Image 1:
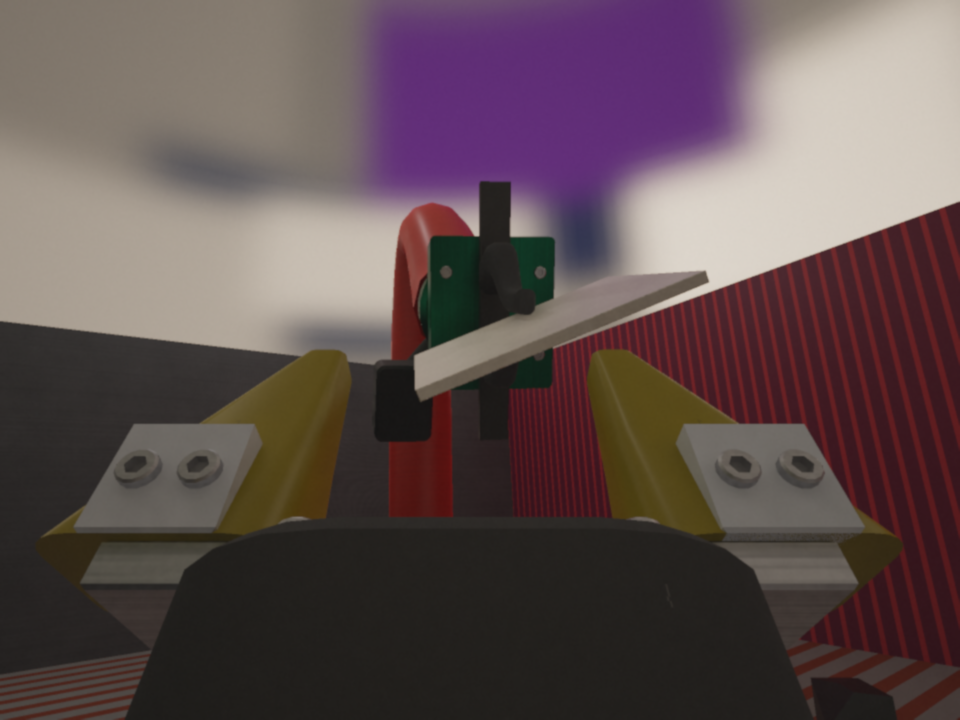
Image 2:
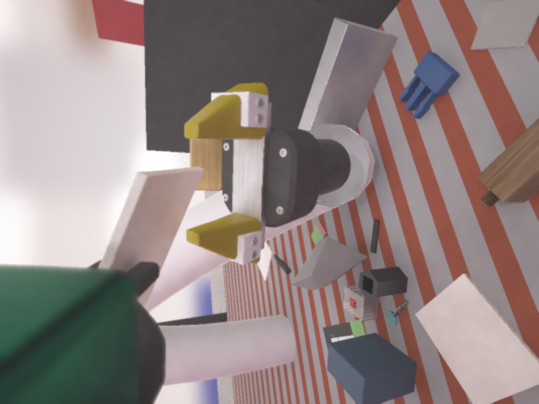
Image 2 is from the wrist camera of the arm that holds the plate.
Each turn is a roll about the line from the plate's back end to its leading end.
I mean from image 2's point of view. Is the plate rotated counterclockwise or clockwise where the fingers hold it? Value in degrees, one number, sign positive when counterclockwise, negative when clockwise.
-21.8
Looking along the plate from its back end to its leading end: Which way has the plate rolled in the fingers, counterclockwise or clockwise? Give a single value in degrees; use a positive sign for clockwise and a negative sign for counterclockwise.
21.8
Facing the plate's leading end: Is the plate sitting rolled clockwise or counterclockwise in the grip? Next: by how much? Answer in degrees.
21.8° counterclockwise
